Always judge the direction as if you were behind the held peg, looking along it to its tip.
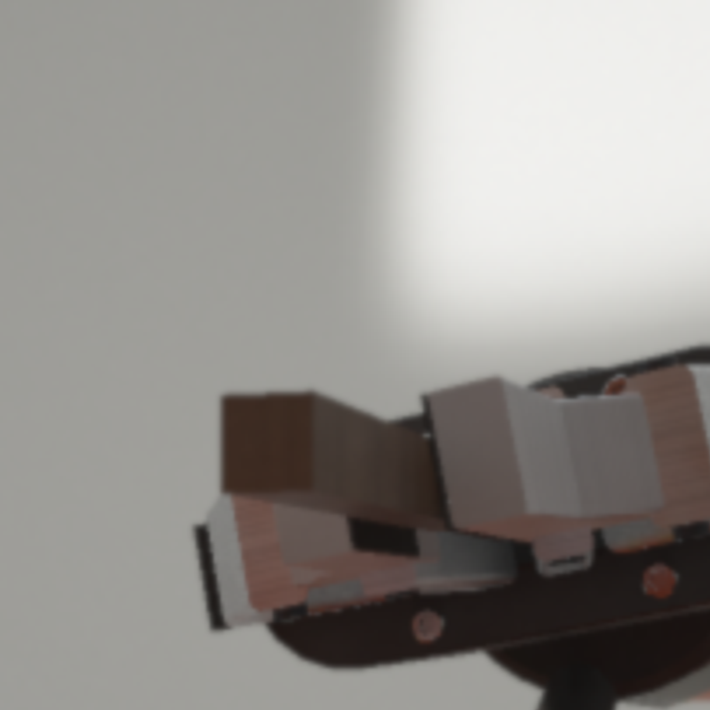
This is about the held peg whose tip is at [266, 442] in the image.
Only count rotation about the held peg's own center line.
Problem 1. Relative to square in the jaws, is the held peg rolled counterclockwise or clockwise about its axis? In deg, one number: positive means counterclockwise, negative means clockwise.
+11
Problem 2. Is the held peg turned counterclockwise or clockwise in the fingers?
counterclockwise
